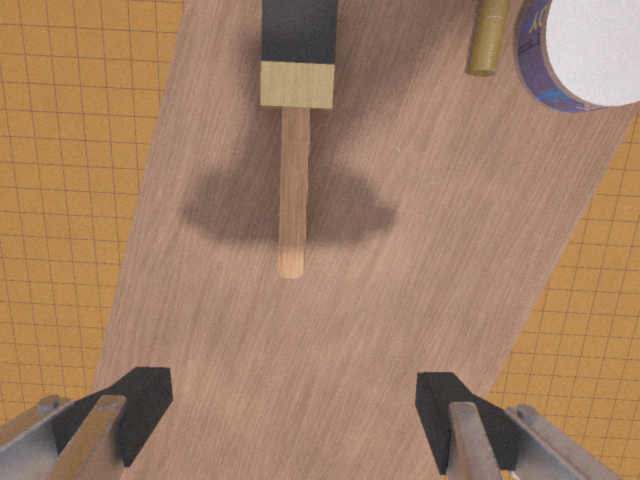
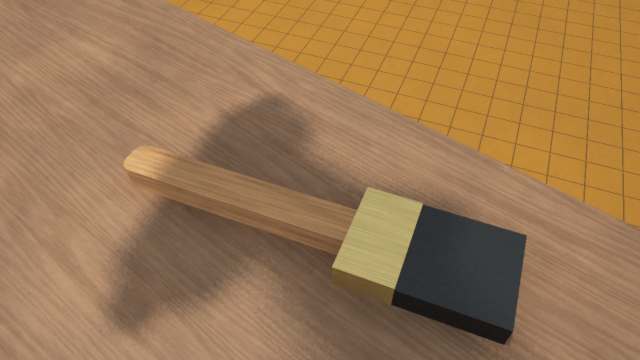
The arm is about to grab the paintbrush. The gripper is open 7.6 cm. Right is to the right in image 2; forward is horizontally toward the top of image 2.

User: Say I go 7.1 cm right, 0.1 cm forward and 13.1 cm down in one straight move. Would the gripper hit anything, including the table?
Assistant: No.
